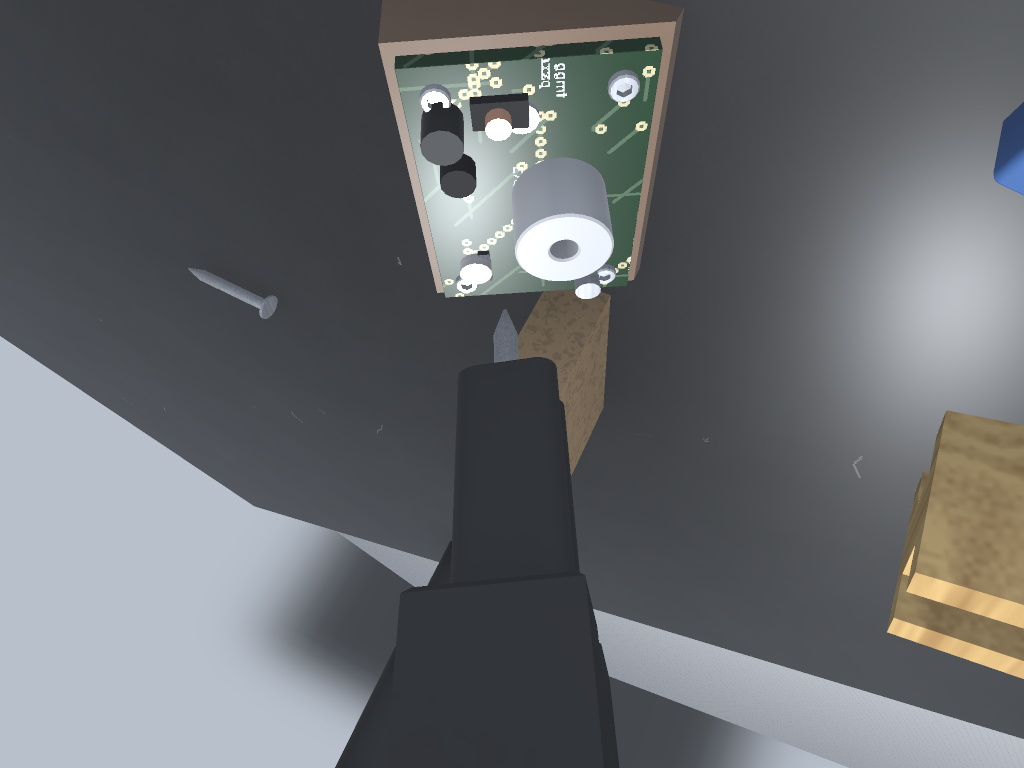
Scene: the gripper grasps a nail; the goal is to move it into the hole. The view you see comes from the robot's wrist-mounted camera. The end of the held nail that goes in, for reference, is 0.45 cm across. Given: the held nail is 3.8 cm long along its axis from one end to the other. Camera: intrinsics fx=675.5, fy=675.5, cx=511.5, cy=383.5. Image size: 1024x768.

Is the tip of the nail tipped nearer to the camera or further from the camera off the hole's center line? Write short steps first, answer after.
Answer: Tip at (505, 310)
10 mm back along its center line: (505, 348)
If it were straight, that would be at (506, 354)
The difference has a component of 4.8 px nearer to the camera
At about 2.99 px/mm, that's 4.8 / 2.99 = 1.6 mm
Its tail end leans asin(1.6 / 10) = 9° that way, so its tip points further from the camera
So: further
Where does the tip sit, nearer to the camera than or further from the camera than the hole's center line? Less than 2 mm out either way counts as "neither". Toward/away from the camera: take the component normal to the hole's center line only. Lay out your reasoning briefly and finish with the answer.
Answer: Tip at (505, 310), hole at (564, 251)
Gap along the axis ≈ 2.9 mm
Pushed straight in, it lands at (504, 298)
Its miss has a component of 42.3 px further from the camera
Scale that way ≈ 3.45 px/mm
Offset = 42.3 / 3.45 = 12.3 mm
So: further
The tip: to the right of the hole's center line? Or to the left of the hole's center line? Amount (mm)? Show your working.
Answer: Tip at (505, 310), hole at (564, 251)
Gap along the axis ≈ 2.9 mm
Pushed straight in, it lands at (504, 298)
Its miss has a component of 63.2 px to the left
Scale that way ≈ 5.38 px/mm
Offset = 63.2 / 5.38 = 11.7 mm
So: left, 11.7 mm
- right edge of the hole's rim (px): (578, 249)
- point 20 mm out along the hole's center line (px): (574, 344)
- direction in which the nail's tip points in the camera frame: [-0.02, -0.77, 0.64]
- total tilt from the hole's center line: 9 degrees
